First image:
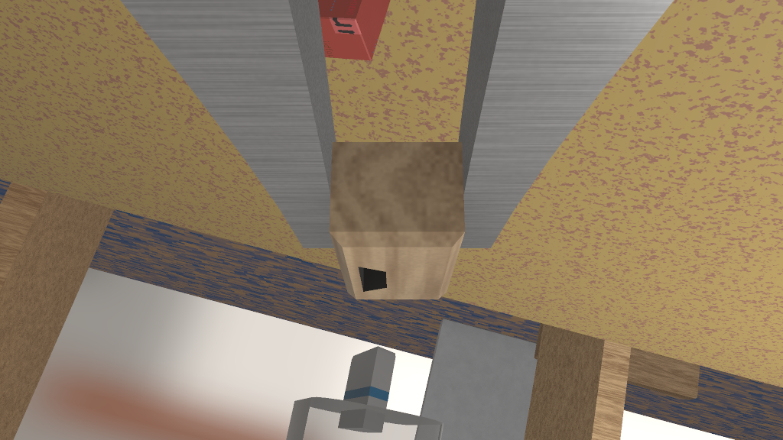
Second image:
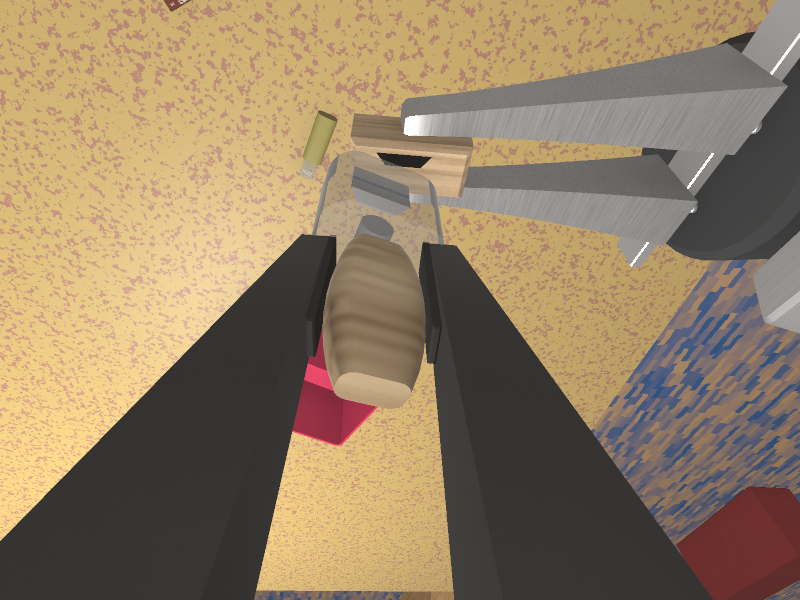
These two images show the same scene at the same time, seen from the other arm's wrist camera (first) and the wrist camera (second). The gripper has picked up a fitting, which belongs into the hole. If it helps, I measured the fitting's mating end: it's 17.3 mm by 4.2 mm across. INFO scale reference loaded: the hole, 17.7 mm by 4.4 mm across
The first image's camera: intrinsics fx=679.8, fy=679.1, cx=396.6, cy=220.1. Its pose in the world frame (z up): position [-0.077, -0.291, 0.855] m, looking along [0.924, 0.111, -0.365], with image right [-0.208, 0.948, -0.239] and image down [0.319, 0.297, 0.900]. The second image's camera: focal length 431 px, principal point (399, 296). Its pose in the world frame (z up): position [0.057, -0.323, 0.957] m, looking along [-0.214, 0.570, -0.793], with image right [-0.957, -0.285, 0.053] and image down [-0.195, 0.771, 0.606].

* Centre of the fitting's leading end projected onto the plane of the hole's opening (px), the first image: (376, 289)
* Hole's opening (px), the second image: (403, 160)
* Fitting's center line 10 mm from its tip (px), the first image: (364, 411)
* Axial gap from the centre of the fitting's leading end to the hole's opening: 11.6 mm
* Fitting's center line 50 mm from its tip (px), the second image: (375, 289)
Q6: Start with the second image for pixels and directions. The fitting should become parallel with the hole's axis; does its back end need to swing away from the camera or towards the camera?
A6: Away
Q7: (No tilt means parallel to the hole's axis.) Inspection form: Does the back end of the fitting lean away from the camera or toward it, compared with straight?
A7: The back end leans 10° toward the camera.
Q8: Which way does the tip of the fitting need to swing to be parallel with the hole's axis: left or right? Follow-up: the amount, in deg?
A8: Right, 2 degrees
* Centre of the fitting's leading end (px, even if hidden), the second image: (379, 181)
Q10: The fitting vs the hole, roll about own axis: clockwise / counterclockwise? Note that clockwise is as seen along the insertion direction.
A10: Clockwise
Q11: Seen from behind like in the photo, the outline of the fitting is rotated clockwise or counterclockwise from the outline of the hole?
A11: clockwise
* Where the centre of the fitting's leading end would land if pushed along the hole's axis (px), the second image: (381, 159)
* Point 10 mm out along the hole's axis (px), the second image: (403, 180)
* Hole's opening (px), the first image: (373, 280)
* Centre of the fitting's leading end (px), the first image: (375, 353)
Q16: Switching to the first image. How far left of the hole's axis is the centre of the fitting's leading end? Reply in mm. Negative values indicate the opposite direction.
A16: -0.5
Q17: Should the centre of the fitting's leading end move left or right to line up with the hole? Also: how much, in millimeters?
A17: Left, 0.5 mm
